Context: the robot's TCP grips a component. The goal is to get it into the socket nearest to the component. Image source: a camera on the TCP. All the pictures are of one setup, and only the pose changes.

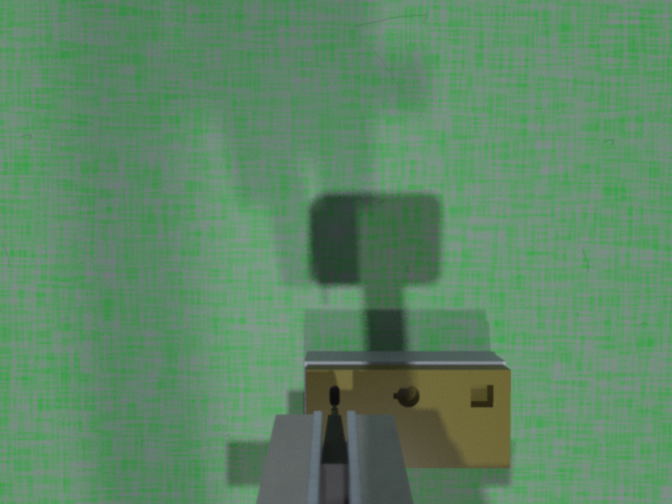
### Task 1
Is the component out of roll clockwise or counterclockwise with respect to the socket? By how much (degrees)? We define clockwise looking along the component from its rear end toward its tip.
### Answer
0°
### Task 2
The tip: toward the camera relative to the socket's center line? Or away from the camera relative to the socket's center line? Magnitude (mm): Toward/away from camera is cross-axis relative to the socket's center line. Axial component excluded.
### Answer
0 mm
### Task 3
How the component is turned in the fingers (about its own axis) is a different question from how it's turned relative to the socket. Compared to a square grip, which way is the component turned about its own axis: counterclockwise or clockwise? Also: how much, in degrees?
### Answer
0°
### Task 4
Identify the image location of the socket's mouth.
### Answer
[334, 396]

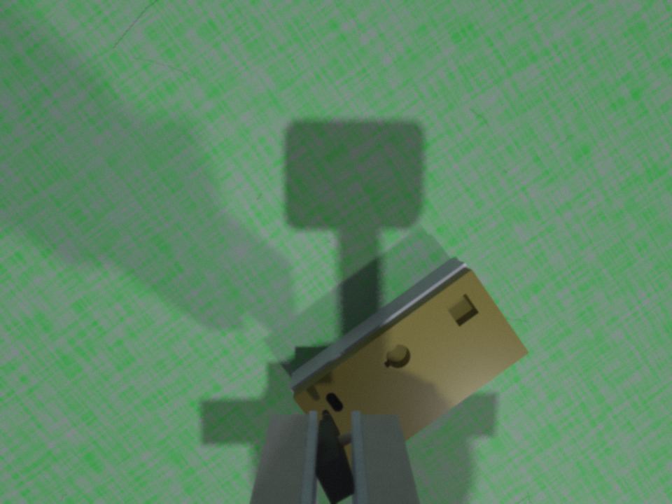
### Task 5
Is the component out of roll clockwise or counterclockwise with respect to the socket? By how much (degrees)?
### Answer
9° clockwise
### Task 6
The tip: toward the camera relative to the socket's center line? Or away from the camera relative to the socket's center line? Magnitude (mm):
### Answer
1 mm away
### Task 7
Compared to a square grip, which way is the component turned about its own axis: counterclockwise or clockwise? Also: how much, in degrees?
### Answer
27° counterclockwise
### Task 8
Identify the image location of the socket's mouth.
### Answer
[334, 402]

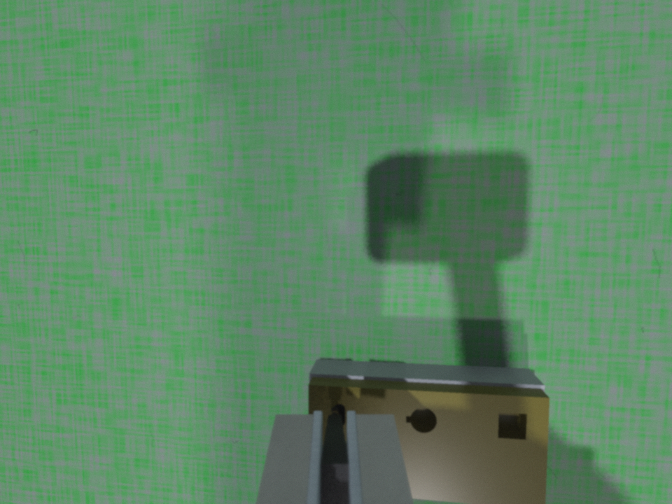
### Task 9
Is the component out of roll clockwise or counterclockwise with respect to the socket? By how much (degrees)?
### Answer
0°
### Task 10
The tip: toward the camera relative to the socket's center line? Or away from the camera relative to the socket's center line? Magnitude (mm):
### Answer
0 mm
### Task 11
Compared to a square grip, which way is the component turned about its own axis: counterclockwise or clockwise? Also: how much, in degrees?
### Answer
0°
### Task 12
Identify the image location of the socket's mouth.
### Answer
[339, 415]
